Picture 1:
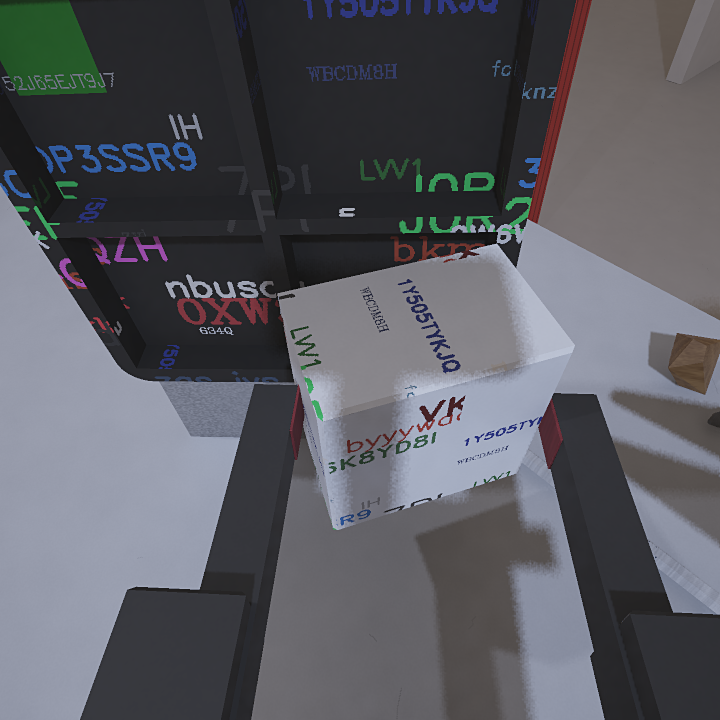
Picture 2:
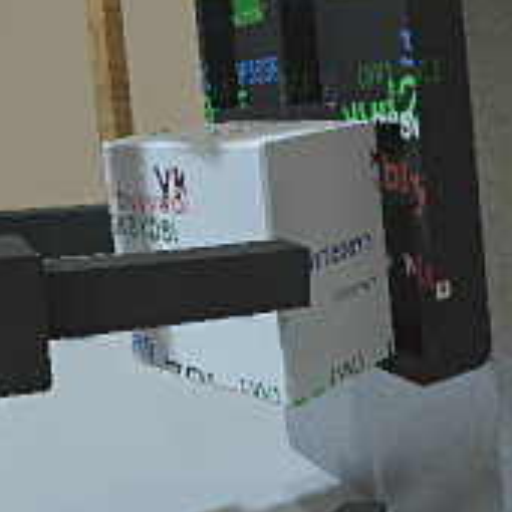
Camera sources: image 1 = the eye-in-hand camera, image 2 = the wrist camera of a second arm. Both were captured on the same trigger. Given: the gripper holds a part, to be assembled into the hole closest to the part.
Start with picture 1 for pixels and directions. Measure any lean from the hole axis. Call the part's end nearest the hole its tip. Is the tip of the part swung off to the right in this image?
No.
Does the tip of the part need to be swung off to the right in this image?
Yes.
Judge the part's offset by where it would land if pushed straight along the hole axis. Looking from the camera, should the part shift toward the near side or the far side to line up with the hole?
Far side
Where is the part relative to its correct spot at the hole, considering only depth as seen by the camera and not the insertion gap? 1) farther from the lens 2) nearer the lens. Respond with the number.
2
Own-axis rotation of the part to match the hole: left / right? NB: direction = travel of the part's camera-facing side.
left
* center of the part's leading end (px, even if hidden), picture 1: (387, 341)
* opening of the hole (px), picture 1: (388, 311)
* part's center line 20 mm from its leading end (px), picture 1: (412, 394)
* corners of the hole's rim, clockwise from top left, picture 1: (279, 234), (498, 231), (473, 370), (308, 369)
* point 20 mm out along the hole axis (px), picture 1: (387, 359)
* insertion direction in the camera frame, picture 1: [0.05, -0.77, 0.63]
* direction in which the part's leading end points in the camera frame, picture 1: [-0.31, -0.74, 0.60]
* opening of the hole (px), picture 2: (351, 232)
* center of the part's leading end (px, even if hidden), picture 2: (298, 231)
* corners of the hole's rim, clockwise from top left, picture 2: (290, 123), (401, 122), (424, 360), (313, 316)
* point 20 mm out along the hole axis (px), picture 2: (285, 245)
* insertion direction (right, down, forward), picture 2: [0.81, -0.15, 0.56]
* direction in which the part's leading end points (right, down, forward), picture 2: [0.56, -0.18, 0.81]
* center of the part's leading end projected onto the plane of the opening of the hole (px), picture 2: (349, 220)
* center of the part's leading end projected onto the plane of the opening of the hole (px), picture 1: (388, 303)
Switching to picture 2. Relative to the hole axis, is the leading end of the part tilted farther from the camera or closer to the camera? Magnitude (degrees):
20 deg farther
